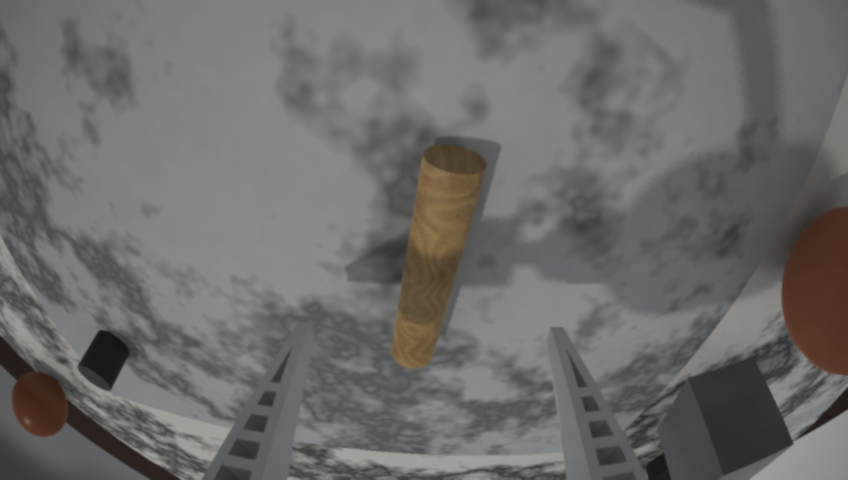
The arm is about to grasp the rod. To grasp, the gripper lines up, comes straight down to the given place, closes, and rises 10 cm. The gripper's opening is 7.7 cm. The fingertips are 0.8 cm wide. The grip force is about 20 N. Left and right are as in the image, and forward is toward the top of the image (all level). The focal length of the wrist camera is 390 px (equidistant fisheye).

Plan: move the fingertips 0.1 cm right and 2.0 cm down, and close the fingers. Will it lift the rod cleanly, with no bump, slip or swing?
Yes.
